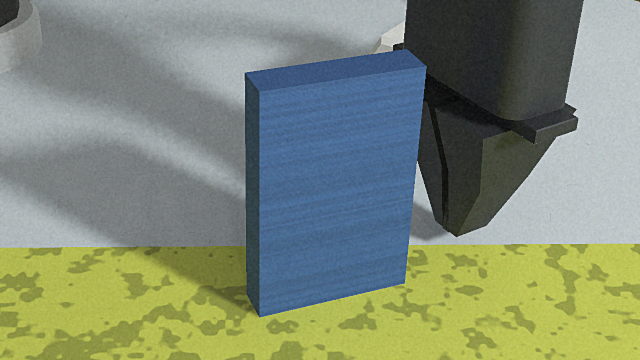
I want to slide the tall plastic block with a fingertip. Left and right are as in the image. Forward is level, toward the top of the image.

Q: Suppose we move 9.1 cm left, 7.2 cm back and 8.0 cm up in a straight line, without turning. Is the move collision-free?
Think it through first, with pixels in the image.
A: Path of the gripper's tip: [460, 225] to [240, 142]
Height above the table: 0.7 cm to 8.6 cm
After 1.8 cm, a finger hits the tall plastic block at [401, 89].
Answer: No
